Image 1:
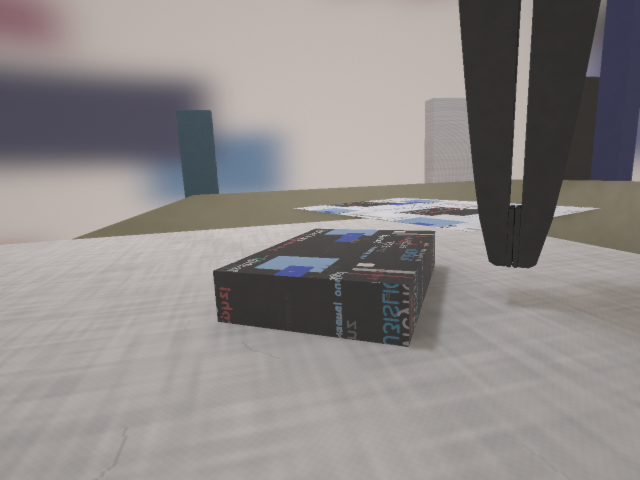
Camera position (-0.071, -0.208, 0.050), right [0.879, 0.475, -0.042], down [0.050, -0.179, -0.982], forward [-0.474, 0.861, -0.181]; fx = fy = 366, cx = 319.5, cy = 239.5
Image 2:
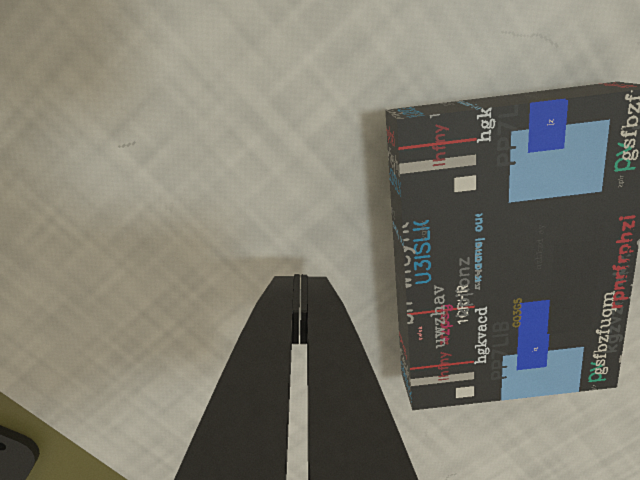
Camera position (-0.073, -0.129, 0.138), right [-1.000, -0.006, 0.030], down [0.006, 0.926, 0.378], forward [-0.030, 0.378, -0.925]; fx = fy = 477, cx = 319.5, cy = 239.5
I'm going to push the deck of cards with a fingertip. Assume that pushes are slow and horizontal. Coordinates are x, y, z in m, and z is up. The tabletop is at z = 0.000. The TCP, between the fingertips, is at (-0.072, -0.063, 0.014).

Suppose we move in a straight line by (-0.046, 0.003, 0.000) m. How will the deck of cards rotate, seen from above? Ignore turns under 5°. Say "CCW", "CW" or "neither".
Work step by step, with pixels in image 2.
The push goes from (300, 289) to (456, 295).
In image 2, it goes mostly right.
The center of mass is at (508, 256). Projected to the push's height, it's at (514, 263).
The push's line passes below the center of mass.
Pushing right, below the center of mass, turns it counterclockwise.
Answer: CCW

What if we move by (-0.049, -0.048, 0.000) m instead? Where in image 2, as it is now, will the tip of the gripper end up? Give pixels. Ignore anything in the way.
(488, 121)

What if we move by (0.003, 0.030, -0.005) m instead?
(291, 363)
